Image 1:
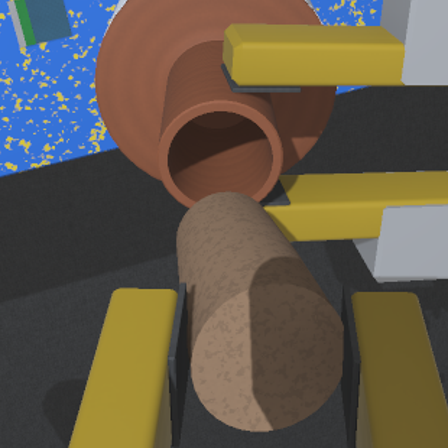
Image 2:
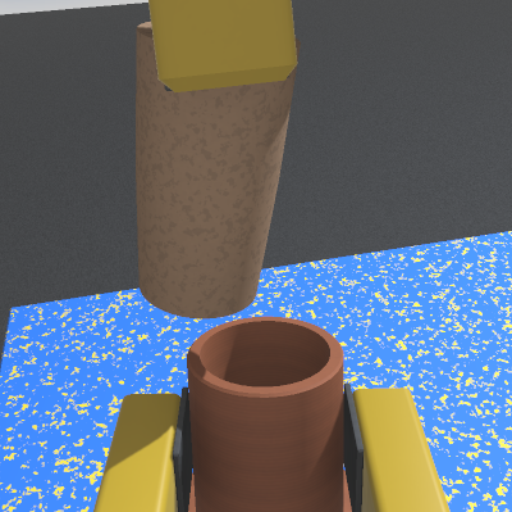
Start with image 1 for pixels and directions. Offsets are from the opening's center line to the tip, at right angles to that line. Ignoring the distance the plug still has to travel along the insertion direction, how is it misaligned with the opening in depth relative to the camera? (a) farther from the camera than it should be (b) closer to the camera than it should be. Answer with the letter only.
a

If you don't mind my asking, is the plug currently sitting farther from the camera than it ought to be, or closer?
farther

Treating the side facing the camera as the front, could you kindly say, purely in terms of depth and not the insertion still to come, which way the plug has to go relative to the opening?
Toward the front

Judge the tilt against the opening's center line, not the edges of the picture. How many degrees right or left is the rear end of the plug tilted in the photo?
8° right.

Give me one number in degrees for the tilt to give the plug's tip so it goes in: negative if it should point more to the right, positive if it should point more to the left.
-8°

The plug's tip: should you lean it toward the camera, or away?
toward

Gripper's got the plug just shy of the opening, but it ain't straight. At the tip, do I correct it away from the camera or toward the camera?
Toward

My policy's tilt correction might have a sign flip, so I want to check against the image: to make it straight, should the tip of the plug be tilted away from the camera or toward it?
The tip should be tilted toward the camera.
